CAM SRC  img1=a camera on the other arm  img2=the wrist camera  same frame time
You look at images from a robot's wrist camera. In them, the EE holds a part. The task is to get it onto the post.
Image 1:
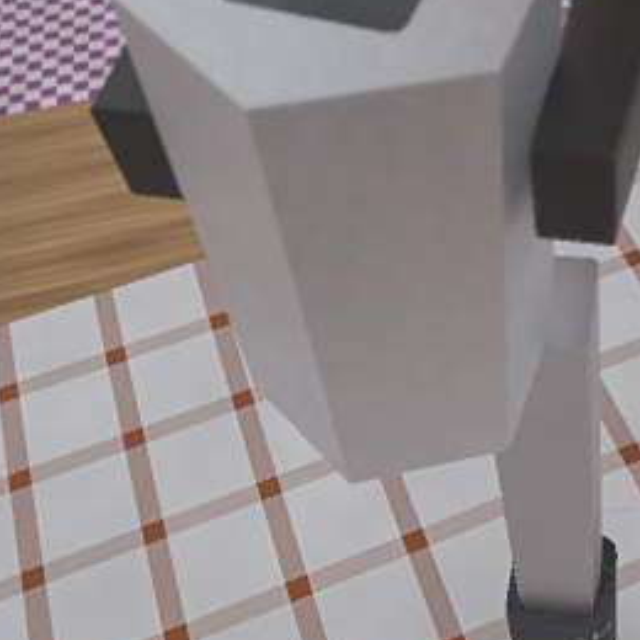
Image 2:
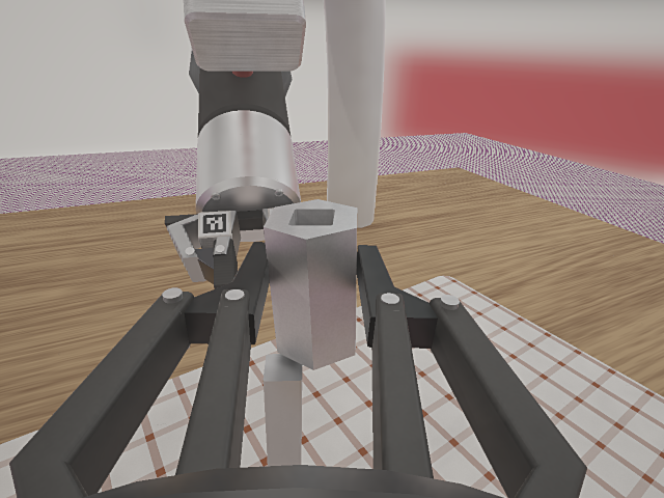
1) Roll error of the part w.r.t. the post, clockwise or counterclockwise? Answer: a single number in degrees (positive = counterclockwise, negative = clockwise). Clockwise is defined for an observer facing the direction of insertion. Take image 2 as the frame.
-8
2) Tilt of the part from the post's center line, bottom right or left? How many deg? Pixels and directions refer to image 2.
right, 4°
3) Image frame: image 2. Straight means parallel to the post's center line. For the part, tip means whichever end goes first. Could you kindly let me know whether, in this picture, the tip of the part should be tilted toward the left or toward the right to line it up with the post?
The tip should be tilted toward the left.
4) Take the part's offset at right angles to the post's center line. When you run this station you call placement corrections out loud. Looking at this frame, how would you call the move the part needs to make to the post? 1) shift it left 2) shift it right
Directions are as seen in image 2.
1
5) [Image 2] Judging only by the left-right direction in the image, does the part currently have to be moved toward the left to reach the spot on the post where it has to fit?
Yes
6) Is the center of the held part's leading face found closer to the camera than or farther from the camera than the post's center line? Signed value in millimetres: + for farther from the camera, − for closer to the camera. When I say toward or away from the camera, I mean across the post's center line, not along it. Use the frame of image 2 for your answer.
11.0
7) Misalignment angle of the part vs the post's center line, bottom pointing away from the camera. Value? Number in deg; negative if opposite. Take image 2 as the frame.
0
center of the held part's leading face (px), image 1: x=406, y=357
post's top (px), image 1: x=537, y=297
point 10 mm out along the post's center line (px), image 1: x=532, y=238
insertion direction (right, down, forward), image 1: [0.03, 0.60, 0.80]
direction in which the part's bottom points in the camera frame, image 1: [-0.03, 0.60, 0.80]
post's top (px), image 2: x=283, y=366
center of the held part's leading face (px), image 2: x=318, y=339
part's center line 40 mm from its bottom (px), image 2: x=313, y=240
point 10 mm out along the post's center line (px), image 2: x=283, y=343
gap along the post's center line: 2.4 mm
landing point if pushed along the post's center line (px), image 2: x=318, y=344
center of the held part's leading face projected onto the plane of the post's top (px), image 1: x=410, y=370
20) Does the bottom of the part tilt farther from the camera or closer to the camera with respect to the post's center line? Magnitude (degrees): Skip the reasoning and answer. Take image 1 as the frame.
farther, 1°
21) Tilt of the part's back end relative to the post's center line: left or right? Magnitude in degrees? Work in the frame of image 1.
right, 4°
